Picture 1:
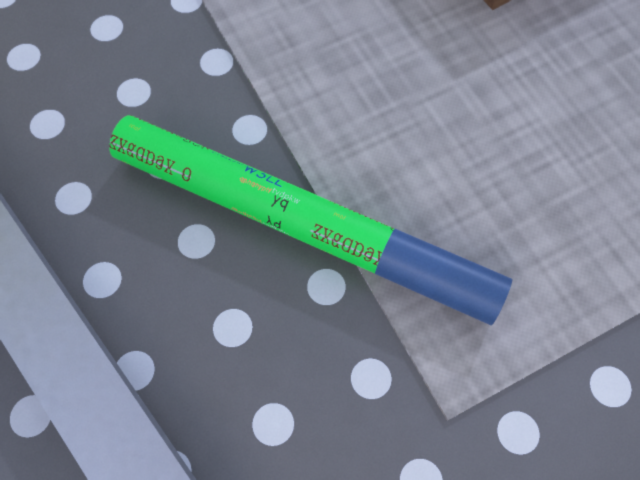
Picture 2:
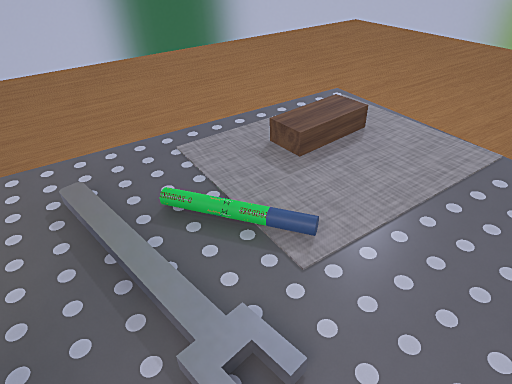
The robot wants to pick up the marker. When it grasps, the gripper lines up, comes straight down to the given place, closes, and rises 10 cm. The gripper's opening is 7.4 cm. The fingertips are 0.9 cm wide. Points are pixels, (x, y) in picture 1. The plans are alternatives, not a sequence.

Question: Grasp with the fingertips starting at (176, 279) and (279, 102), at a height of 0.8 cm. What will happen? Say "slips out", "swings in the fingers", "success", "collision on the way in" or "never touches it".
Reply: success

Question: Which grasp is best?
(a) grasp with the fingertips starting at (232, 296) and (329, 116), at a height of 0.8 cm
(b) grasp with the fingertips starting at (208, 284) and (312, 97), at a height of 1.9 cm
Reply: (a)

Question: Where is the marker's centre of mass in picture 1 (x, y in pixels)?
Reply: (303, 215)
